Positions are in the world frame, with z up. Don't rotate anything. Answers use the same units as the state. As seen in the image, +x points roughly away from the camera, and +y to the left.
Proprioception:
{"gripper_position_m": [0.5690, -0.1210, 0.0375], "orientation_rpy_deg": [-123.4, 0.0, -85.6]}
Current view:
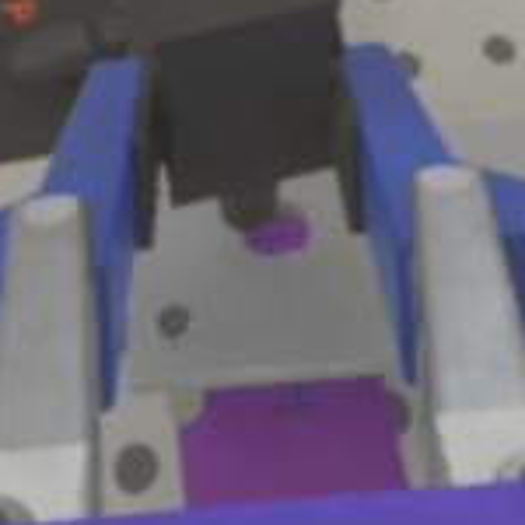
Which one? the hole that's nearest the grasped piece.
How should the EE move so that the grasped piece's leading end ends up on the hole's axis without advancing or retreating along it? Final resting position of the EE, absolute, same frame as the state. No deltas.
[0.5687, -0.1243, 0.0375]
